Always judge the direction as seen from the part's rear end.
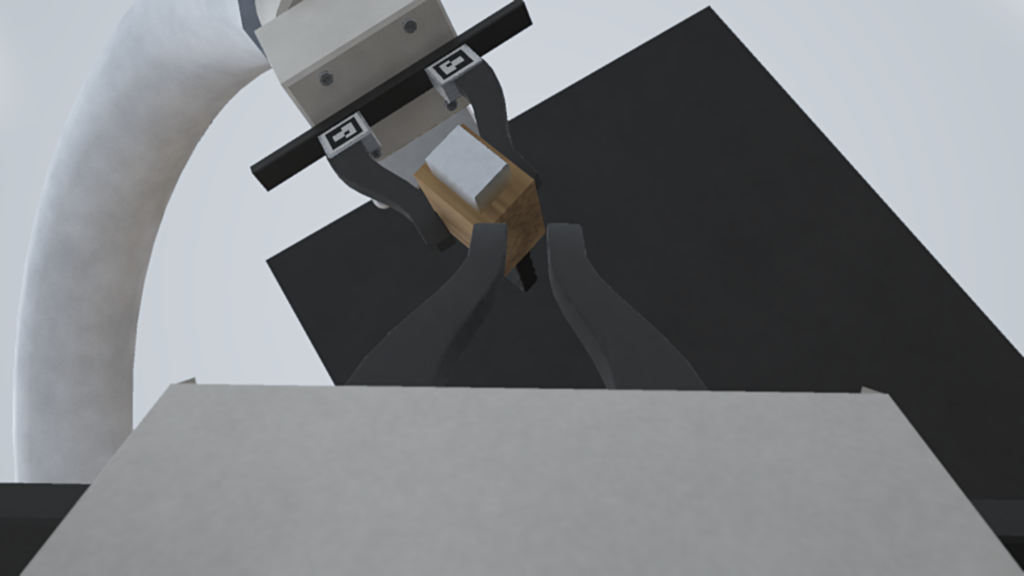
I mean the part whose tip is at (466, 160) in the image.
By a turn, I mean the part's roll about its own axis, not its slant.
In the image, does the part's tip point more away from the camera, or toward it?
Toward
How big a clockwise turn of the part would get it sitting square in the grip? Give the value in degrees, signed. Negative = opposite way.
-15
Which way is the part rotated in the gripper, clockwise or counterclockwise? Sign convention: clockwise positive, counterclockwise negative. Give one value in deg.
15
